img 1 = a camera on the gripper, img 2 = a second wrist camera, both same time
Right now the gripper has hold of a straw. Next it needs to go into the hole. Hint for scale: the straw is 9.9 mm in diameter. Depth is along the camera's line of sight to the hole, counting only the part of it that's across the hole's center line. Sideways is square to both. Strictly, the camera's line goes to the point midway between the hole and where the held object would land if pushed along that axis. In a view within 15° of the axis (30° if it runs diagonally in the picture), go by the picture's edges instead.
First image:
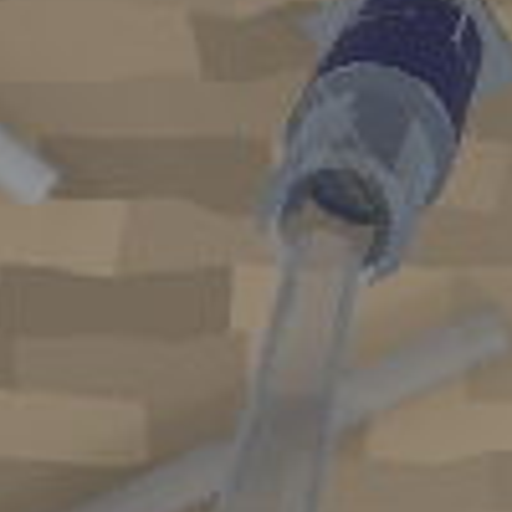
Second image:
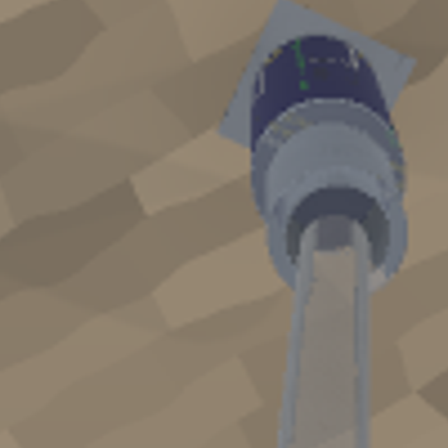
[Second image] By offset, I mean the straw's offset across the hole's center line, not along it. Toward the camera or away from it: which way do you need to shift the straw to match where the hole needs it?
Away

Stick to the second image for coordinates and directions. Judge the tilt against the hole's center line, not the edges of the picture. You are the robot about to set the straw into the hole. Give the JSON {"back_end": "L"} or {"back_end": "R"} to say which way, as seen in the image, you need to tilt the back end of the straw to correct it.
{"back_end": "R"}

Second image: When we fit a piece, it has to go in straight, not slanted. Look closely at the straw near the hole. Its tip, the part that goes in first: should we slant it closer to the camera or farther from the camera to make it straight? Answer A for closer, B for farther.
B
